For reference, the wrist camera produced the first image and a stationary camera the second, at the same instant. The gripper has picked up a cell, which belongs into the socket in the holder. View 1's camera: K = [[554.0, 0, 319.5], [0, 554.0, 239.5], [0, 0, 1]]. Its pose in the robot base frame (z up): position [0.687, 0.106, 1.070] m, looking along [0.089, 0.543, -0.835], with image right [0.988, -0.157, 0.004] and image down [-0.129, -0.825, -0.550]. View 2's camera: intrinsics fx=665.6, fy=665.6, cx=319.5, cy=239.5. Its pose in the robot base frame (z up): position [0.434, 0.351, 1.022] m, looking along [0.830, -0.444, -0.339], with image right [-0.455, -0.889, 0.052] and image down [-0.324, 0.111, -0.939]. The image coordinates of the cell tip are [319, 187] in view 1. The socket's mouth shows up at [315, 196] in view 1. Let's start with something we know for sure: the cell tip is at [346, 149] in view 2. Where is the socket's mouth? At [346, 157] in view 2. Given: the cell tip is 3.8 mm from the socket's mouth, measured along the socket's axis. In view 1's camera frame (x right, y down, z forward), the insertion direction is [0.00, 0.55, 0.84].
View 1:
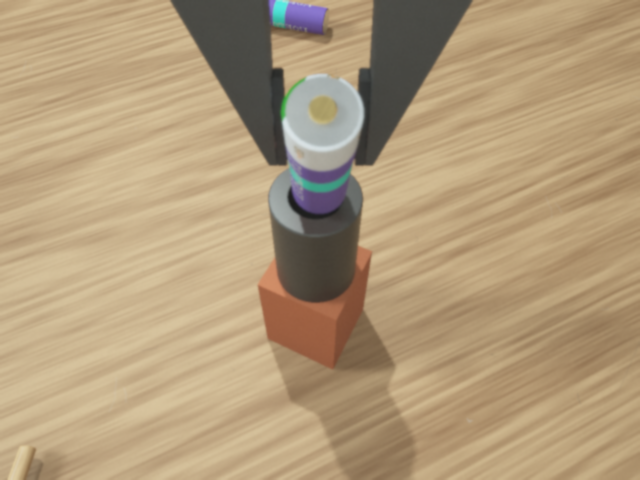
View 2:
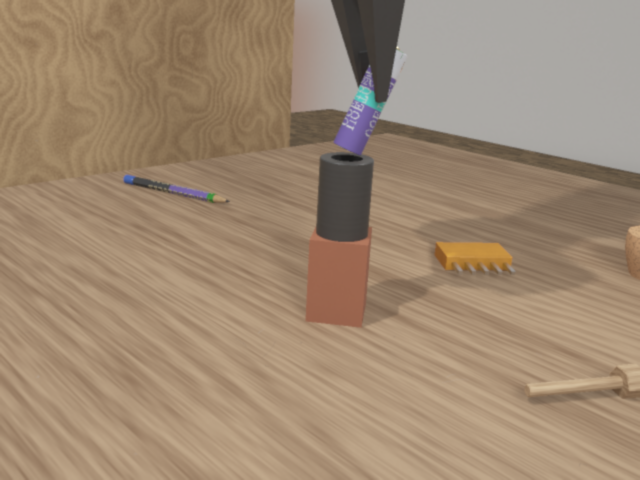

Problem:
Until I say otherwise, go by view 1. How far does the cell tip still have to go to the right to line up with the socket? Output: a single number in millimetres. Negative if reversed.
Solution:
-1.0

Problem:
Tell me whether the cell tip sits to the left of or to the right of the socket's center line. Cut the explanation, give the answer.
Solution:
right

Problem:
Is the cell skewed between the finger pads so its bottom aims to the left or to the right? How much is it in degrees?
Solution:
left, 1 degree

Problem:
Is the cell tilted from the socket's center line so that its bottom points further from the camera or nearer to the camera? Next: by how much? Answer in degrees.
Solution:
further, 24 degrees
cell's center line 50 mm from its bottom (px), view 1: [322, 111]
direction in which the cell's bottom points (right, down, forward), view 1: [-0.01, 0.17, 0.99]
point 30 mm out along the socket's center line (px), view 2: [351, 93]
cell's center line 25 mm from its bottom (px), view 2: [370, 100]
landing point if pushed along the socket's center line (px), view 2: [346, 157]
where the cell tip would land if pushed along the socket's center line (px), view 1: [319, 196]
